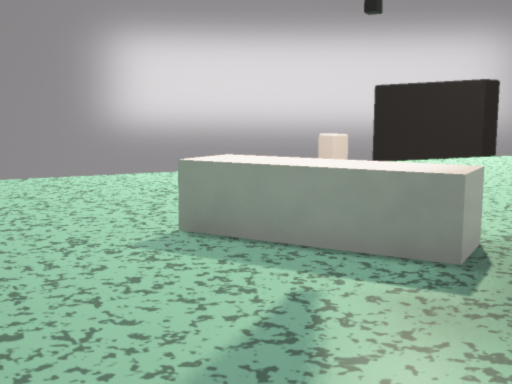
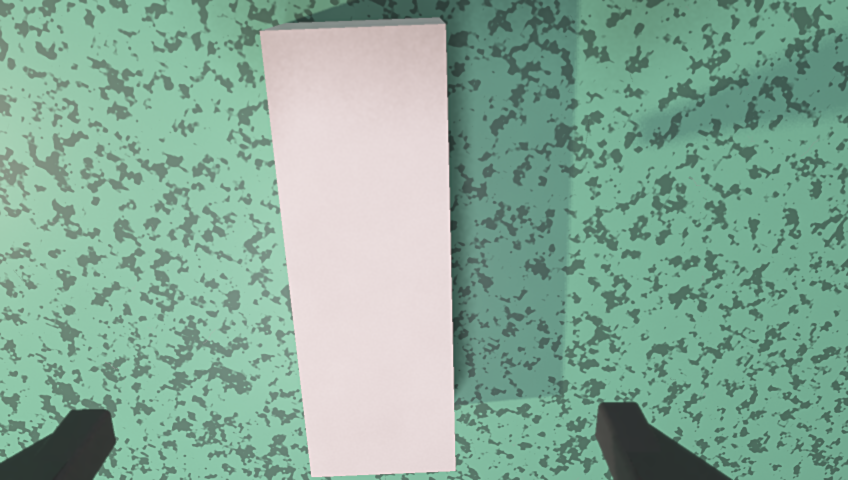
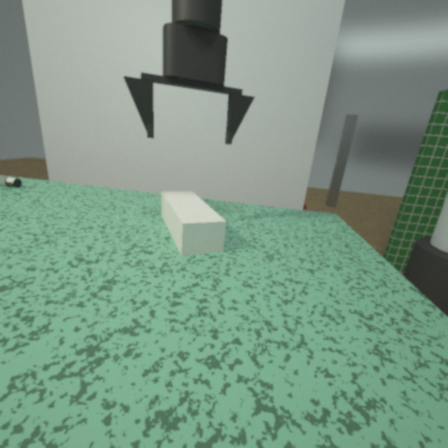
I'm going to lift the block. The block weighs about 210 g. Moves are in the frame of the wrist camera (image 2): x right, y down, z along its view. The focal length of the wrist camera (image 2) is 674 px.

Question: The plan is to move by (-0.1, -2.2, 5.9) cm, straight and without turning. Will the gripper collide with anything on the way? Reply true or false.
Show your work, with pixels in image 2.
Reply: Path of the gripper's tip: (356, 422) to (373, 280)
Height above the table: 11.2 cm to 5.0 cm
Nothing is in the way.
Answer: false
